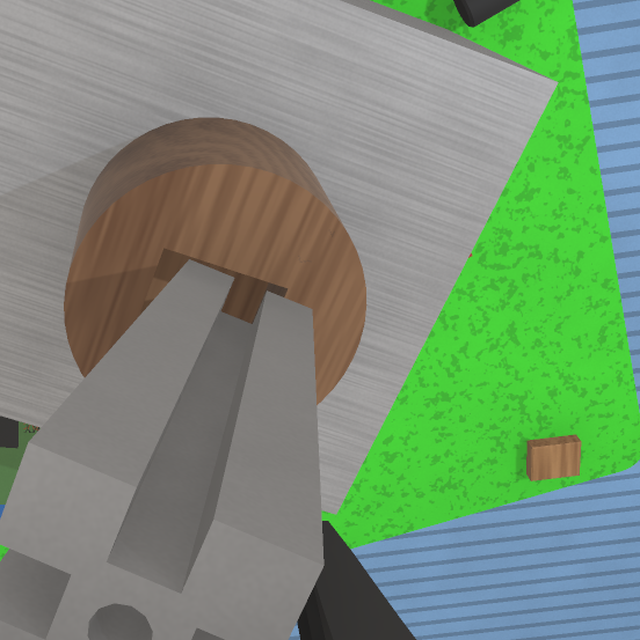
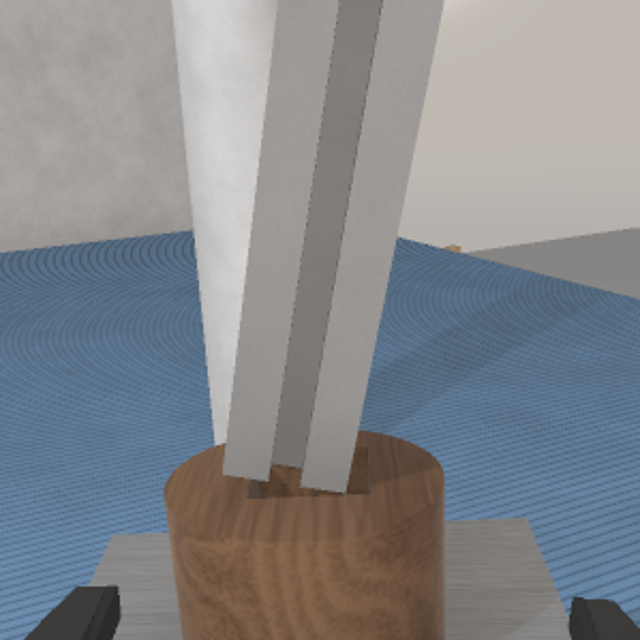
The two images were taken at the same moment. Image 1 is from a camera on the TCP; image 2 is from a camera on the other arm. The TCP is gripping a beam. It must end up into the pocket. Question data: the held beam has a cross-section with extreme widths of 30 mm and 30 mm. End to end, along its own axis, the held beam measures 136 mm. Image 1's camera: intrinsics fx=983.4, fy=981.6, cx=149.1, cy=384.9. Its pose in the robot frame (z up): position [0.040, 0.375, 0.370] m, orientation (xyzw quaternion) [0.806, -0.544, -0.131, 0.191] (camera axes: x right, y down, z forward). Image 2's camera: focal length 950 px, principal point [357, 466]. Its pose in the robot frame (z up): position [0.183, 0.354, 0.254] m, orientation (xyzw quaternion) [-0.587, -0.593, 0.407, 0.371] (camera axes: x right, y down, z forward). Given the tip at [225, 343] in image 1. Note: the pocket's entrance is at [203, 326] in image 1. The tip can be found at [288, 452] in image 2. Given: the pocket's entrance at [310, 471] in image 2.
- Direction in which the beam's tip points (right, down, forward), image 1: [0.15, -0.25, 0.96]
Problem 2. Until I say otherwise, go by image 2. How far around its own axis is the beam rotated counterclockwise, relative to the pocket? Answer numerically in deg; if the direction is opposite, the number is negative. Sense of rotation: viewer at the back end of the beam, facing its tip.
-1.2
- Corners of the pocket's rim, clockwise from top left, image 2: [256, 451], [368, 447], [371, 493], [246, 499]
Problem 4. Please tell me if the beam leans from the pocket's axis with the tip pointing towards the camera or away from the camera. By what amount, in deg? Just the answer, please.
Away, 9.5°
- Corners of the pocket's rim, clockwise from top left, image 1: [163, 248], [288, 288], [240, 398], [122, 362]
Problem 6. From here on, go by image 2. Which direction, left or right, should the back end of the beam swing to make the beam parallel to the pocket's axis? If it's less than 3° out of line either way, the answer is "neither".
Left
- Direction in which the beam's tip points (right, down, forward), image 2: [-0.17, 0.84, 0.52]
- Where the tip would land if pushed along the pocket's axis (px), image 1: [224, 334]
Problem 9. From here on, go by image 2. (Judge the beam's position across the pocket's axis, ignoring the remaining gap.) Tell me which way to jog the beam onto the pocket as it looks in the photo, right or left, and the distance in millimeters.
Right, 5.3 millimeters
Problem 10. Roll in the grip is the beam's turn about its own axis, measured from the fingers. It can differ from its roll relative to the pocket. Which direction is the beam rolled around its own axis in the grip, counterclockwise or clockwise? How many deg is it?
Clockwise, 19.3°
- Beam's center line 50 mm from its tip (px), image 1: [204, 401]
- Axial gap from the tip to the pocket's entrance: 0.0055 m
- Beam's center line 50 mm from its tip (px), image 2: [318, 265]
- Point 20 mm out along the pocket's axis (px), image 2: [306, 397]
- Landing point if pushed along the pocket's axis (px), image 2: [290, 471]
